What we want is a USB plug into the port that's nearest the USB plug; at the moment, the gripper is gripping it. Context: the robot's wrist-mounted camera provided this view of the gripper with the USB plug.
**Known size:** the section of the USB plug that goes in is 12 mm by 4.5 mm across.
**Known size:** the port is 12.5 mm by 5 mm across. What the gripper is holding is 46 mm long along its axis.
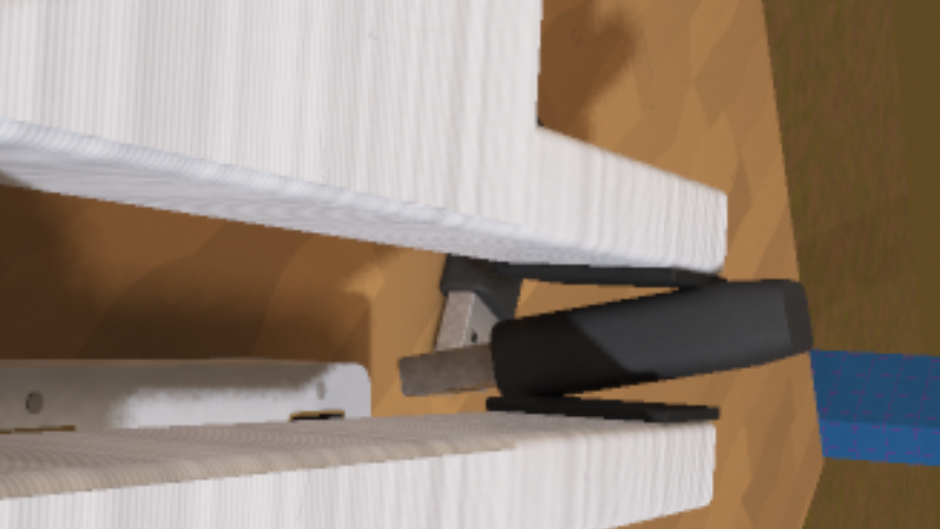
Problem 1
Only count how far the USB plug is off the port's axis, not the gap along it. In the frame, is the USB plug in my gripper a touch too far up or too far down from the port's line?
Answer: up
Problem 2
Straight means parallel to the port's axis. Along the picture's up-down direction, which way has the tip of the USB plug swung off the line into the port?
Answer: Downward
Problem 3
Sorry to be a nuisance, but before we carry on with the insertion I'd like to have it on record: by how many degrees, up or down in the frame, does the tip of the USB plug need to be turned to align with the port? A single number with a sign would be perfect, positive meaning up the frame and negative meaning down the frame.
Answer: +12°
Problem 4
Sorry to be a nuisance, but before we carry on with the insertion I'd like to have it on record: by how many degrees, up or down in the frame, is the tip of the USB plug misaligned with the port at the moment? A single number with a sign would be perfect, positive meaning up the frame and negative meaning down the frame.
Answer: -12°
